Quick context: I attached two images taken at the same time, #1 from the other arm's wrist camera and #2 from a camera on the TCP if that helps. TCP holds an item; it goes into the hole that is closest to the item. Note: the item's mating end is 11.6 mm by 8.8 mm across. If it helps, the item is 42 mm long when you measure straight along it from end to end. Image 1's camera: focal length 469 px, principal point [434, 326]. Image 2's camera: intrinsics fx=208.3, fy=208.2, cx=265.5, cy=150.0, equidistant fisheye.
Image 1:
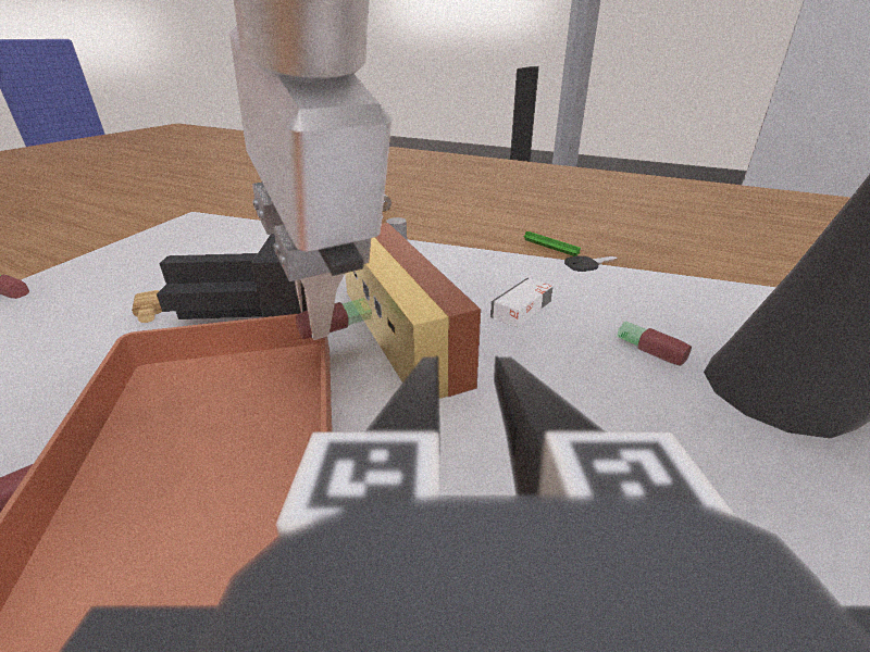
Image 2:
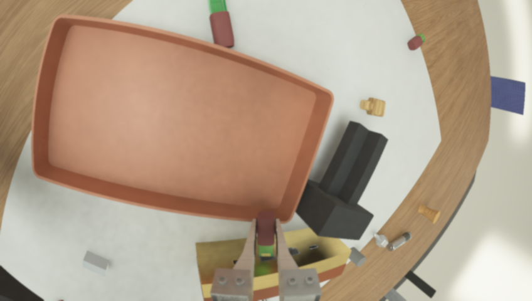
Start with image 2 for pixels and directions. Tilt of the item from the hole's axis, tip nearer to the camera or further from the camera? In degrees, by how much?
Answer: further, 3°
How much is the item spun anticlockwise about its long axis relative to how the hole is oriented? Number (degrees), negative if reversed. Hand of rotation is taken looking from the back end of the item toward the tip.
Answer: -21
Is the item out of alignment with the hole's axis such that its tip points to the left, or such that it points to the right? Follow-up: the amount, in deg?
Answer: right, 6°
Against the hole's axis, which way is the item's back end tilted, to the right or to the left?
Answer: left
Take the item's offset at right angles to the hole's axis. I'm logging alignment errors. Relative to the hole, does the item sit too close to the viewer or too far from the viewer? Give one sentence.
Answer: It sits too close to the viewer.
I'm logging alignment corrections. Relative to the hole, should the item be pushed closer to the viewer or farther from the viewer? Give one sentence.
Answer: It should be pushed farther from the viewer.
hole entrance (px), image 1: [377, 306]
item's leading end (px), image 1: [367, 308]
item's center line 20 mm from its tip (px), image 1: [336, 316]
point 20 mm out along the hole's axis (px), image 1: [345, 313]
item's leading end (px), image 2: [266, 253]
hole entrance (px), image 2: [267, 257]
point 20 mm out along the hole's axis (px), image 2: [269, 240]
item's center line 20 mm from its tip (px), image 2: [266, 236]
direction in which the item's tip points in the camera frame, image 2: [0.00, 0.96, 0.29]
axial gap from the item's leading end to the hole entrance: 7.0 mm
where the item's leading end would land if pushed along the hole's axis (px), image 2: [265, 259]
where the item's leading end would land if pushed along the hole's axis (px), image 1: [378, 305]
